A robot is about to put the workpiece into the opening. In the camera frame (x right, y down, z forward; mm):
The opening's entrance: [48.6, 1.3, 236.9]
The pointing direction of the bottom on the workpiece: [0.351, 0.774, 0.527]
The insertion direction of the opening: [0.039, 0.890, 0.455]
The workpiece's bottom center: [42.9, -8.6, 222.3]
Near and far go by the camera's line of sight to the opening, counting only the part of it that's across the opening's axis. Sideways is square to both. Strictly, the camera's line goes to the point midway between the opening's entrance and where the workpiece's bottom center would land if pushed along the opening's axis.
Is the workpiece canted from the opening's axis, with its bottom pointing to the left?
No
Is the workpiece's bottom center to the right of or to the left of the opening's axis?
Left
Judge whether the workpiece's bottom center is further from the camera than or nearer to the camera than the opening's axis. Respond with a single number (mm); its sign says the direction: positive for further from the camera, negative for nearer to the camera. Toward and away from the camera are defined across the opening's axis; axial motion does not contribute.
-9
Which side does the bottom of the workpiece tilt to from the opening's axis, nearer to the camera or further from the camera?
Further
